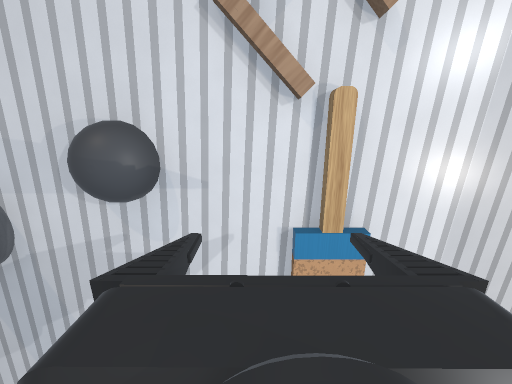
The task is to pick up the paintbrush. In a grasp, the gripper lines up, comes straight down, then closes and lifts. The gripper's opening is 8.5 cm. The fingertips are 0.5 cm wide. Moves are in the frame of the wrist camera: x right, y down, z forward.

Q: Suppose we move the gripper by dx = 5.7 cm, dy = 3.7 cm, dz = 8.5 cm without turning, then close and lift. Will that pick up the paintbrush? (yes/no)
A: yes

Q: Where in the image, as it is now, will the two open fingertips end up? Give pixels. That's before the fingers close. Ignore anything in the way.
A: (283, 257) and (372, 257)

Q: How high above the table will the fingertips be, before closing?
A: 0.5 cm
